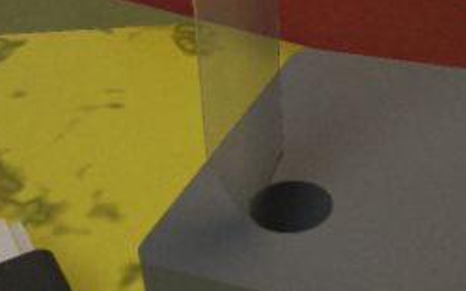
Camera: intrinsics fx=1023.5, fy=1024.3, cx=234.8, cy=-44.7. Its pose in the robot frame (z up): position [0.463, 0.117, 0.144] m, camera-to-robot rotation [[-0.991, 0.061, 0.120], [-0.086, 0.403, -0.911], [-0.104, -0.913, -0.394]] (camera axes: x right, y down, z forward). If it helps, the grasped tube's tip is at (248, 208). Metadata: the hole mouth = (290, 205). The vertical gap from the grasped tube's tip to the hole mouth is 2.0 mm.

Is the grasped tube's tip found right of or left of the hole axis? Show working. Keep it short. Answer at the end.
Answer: Tip at (248, 208), hole at (290, 205)
Gap along the axis ≈ 2.0 mm
Pushed straight in, it lands at (249, 219)
Its miss has a component of 42.7 px left
Scale that way ≈ 6.74 px/mm
Offset = 42.7 / 6.74 = 6.3 mm
=> Left

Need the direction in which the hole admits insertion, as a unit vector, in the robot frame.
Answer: [0.00, 0.00, -1.00]

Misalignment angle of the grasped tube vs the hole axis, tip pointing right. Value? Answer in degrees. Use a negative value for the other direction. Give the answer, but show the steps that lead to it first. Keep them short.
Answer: Tip at (248, 208)
30 mm back along its center line: (236, 26)
If it were straight, that would be at (225, 27)
The difference has a component of 10.8 px right
At about 7.4 px/mm, that's 10.8 / 7.4 = 1.5 mm
Its rear end leans asin(1.5 / 30) = 3° that way, so its tip points left
=> -3

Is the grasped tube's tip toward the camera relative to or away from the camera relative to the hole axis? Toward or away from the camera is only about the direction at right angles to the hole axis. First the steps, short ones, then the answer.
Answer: Tip at (248, 208), hole at (290, 205)
Gap along the axis ≈ 2.0 mm
Pushed straight in, it lands at (249, 219)
Its miss has a component of 9.1 px toward the camera
Scale that way ≈ 4.23 px/mm
Offset = 9.1 / 4.23 = 2.2 mm
=> Toward

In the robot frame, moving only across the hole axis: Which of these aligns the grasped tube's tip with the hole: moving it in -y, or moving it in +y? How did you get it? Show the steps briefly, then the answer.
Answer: Move right ≈ 6.3 mm, along [-0.99, -0.12, 0.00]
Move away from the camera ≈ 2.1 mm, along [0.12, -0.99, 0.00]
y: 6.3 × -0.12 + 2.1 × -0.99 = -2.8 mm
=> -y

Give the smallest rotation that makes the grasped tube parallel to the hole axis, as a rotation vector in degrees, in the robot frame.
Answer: [0, 3, 0]

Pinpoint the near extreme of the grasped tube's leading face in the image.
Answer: (248, 214)

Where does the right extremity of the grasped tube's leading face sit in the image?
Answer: (257, 207)

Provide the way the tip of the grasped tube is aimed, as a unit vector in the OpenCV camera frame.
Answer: [0.06, 0.92, 0.40]

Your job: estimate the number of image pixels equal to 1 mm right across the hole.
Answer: 6.7

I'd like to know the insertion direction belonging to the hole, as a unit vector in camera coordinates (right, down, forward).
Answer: [0.10, 0.91, 0.39]
